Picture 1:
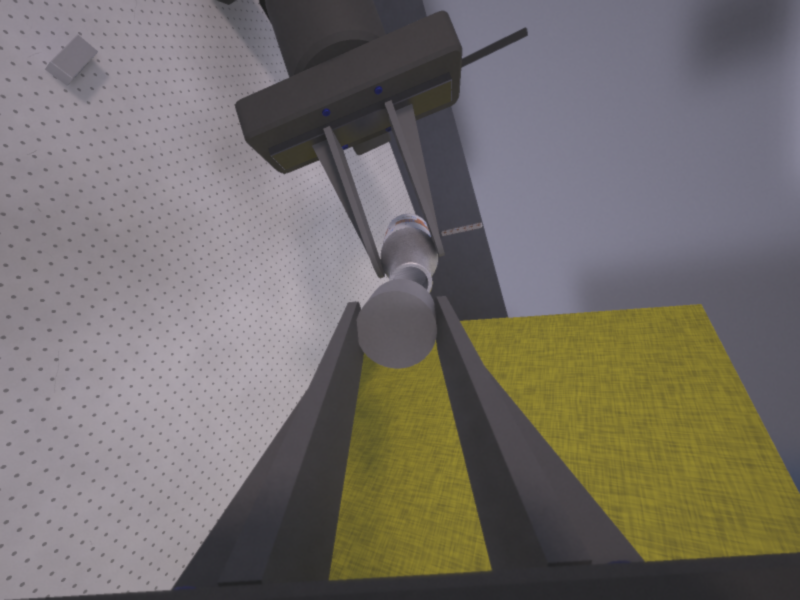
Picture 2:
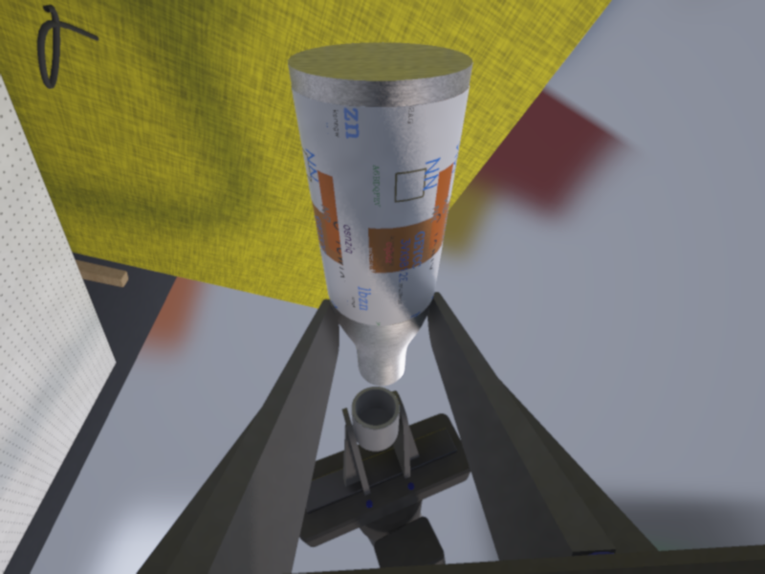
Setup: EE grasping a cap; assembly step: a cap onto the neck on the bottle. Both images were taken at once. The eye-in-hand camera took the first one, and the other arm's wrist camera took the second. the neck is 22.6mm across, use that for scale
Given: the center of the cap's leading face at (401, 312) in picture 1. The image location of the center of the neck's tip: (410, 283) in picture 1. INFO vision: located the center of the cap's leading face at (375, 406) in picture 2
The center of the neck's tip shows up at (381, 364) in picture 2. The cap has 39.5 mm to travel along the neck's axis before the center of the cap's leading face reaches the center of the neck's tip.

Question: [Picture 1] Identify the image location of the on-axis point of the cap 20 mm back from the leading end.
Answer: (396, 328)
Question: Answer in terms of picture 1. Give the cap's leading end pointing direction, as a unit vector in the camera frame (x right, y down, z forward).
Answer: [0.09, -0.24, 0.97]
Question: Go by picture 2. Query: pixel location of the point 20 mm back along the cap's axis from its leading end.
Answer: (375, 425)
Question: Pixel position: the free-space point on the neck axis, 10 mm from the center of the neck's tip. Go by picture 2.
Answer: (381, 375)
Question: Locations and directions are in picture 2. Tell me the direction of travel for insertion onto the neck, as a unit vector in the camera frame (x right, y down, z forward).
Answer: [0.00, -0.70, -0.71]
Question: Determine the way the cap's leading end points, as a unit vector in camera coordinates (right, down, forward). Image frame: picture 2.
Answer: [0.01, -0.81, -0.59]
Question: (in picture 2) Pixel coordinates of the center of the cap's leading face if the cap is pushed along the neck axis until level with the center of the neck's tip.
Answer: (374, 370)
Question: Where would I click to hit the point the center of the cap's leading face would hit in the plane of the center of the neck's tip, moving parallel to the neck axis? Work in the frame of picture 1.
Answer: (401, 280)
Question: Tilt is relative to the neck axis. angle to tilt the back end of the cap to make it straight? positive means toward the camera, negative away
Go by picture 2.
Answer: -9.5°
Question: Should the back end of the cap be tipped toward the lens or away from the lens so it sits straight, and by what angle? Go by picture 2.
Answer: Away from the lens, 9.5°
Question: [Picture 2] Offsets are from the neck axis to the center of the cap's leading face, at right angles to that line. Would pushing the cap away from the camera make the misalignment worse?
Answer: No
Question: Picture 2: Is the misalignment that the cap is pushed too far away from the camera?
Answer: No
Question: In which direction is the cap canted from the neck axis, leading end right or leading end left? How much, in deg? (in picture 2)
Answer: Right, 0.9°
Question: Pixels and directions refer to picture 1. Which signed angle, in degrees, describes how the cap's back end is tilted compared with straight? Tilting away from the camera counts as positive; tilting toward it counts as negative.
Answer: -8.6°
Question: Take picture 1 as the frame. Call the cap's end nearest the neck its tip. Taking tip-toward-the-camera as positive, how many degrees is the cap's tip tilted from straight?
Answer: -8.6 degrees
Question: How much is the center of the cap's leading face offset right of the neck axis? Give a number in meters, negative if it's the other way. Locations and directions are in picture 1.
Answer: -0.0044
